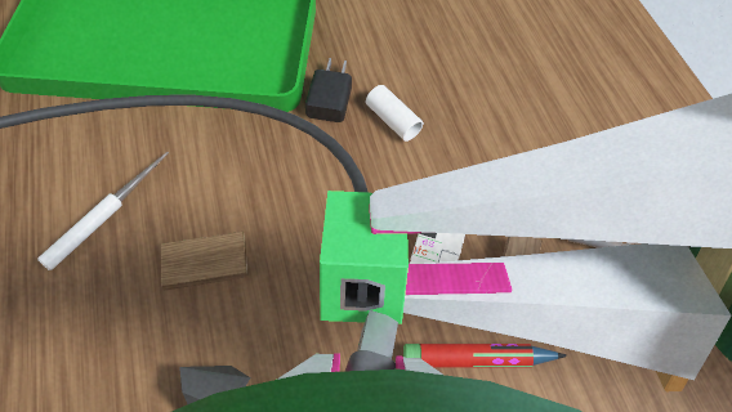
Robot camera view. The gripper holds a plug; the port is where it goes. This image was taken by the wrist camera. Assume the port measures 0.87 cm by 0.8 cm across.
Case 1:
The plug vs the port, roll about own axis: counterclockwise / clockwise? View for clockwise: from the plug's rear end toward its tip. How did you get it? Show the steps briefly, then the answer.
Across its tip, its midline runs from (365, 319) to (395, 328)
Matched to the port, that would run from (365, 321) to (395, 326)
So it's rolled about 11° clockwise
Answer: Clockwise

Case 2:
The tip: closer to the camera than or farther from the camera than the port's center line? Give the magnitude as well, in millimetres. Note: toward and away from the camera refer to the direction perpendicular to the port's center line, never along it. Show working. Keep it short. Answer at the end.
Tip at (380, 323), port at (362, 295)
Gap along the axis ≈ 1.6 mm
Pushed straight in, it lands at (380, 318)
Its miss has a component of 22.6 px farther from the camera
Scale that way ≈ 2.78 px/mm
Offset = 22.6 / 2.78 = 8.1 mm
Answer: Farther, 8.1 mm

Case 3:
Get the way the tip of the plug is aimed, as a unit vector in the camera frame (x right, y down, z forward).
[0.18, -0.57, 0.80]

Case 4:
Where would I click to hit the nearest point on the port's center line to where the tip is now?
(362, 300)
